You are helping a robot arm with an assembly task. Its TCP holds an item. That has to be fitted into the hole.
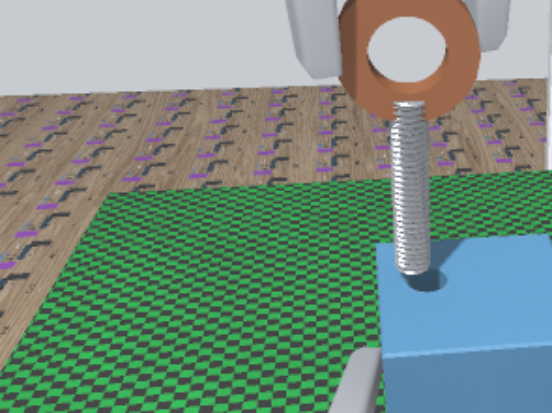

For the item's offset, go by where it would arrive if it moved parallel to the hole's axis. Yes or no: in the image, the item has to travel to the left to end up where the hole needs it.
No

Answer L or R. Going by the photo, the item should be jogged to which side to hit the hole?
R
